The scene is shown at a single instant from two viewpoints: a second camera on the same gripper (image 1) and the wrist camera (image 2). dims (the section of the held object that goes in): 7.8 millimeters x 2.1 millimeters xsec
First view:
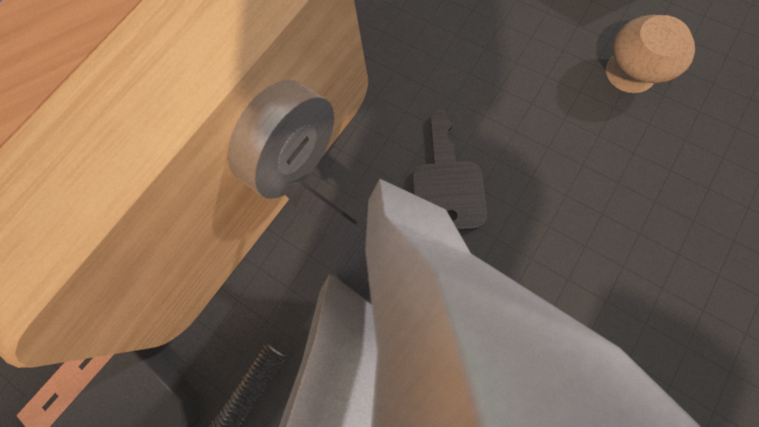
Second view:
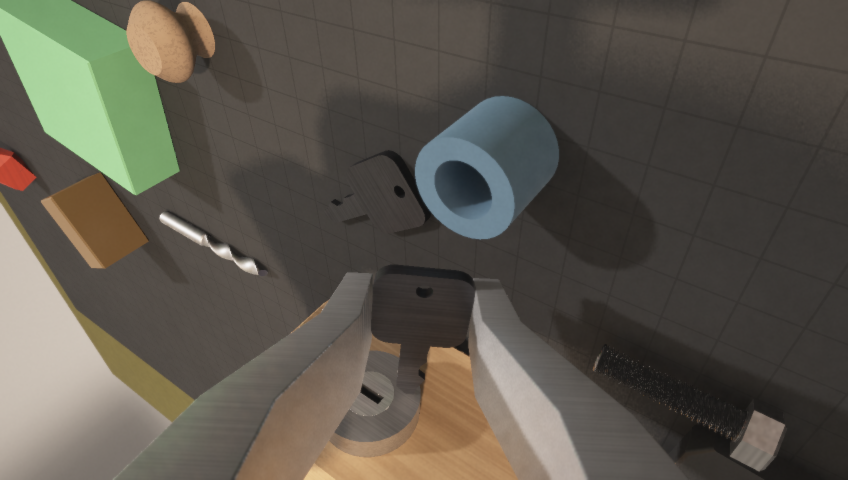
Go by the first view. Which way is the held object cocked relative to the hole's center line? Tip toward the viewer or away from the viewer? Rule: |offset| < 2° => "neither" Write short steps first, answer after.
Tip at (286, 187)
20 mm back along its center line: (346, 233)
If it were straight, that would be at (346, 230)
The difference has a component of 1.9 px away from the viewer
At about 0.99 px/mm, that's 1.9 / 0.99 = 1.9 mm
Its back end leans asin(1.9 / 20) = 5° that way, so its tip points toward the viewer
Answer: Toward
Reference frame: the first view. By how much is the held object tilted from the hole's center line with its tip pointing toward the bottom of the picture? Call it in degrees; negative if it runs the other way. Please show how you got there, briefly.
Tip at (286, 187)
20 mm back along its center line: (346, 233)
If it were straight, that would be at (346, 230)
The difference has a component of 2.3 px toward the bottom of the picture
At about 3.96 px/mm, that's 2.3 / 3.96 = 0.6 mm
Its back end leans asin(0.6 / 20) = 2° that way, so its tip points toward the top of the picture
Answer: -2
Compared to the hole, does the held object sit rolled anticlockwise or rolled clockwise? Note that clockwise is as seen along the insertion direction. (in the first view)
Anticlockwise
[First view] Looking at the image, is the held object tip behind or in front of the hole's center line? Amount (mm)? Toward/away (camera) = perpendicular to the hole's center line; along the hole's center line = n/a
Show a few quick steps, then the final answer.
The first view: tip at (286, 187), hole at (298, 150)
The second view: tip at (409, 390), hole at (369, 393)
Let g be the gap along the axis, d the offset away from the first view's camera, and s the offset downward in the first view
s ≈ 9.5 mm
In the first view it looks 2.7 mm out along the axis: 0.89 g + 0.46 d - 0.03 s = 2.7
In the second view it looks 11.2 mm across the axis (right is positive): 0.58 d + 0.82 s = 11.2
Solving: g = 0.3 mm, d = 5.9 mm
Answer: Behind, 5.9 mm
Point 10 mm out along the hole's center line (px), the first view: (329, 171)
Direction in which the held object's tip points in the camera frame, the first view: [-0.80, -0.59, 0.11]
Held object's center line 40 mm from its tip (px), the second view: (424, 285)
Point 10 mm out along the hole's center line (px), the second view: (367, 372)
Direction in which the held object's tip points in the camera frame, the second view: [-0.10, 0.77, 0.62]
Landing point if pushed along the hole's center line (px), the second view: (409, 391)
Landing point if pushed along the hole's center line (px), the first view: (285, 187)
